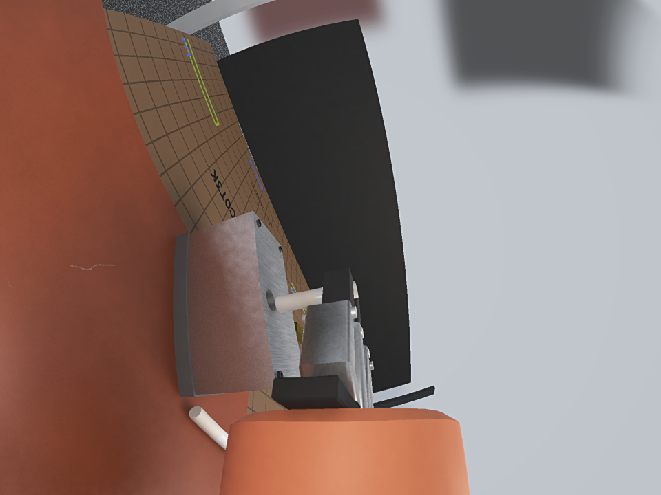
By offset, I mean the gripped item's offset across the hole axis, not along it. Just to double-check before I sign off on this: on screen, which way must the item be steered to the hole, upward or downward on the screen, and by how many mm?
Upward, 3 mm
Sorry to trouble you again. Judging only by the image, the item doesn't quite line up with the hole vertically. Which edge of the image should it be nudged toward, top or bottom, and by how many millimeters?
Top, 3 mm
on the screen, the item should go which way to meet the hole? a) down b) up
b
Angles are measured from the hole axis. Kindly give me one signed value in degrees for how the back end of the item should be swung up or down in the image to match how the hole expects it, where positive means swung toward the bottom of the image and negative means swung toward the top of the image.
-4°
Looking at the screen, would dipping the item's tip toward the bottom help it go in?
Yes
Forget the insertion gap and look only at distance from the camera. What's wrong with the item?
Too far from the camera.
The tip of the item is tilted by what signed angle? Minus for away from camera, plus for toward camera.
+4°
